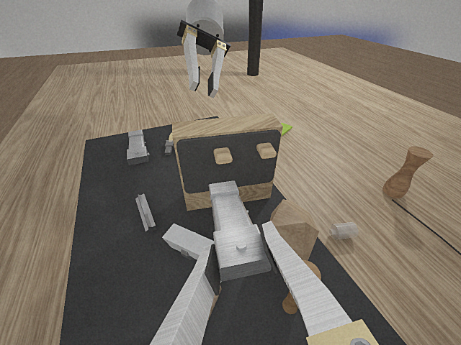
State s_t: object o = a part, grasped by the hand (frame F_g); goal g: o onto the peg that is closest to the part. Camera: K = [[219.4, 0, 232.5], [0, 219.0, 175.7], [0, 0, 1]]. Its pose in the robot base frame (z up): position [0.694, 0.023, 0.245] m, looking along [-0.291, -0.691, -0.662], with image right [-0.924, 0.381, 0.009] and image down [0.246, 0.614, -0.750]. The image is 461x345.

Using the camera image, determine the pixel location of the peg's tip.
(224, 161)
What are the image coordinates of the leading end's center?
(222, 189)
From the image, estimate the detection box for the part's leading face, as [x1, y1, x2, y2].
[208, 180, 235, 198]
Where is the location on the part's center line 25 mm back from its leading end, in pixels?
(226, 204)
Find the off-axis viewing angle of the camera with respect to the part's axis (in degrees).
34.9
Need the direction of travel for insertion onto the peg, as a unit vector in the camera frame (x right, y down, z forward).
[-0.21, -0.65, 0.73]
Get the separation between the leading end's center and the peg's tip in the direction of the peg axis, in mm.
29.2
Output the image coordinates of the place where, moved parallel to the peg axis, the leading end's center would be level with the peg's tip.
(217, 170)
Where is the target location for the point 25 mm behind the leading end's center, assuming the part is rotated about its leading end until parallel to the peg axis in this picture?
(227, 207)
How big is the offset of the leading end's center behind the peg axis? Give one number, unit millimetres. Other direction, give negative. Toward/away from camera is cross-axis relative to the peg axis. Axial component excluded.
9.9
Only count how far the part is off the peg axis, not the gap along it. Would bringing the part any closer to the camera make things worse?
No
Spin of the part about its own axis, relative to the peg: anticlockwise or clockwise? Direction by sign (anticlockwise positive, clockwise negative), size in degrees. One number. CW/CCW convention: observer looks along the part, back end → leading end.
0.7
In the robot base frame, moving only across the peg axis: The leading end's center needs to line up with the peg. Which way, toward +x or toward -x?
-x
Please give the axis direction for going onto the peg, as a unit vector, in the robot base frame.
[-0.18, -0.98, 0.00]
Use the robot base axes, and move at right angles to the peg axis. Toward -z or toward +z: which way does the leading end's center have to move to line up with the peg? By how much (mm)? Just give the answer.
11.5 mm +z
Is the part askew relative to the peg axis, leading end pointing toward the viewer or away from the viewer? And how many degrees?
10.6 deg away
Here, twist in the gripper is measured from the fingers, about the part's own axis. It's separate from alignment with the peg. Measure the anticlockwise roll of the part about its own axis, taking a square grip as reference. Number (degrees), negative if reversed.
-20.5
